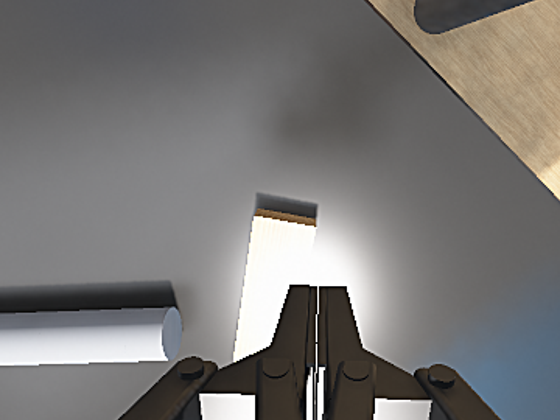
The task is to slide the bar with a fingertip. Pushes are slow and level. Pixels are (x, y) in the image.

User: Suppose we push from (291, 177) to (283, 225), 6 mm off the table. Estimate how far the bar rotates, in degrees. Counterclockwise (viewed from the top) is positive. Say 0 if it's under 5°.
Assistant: 0

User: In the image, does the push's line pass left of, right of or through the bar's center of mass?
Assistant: Through it

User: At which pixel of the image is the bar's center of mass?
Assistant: (272, 298)

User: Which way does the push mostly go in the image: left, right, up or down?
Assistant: down
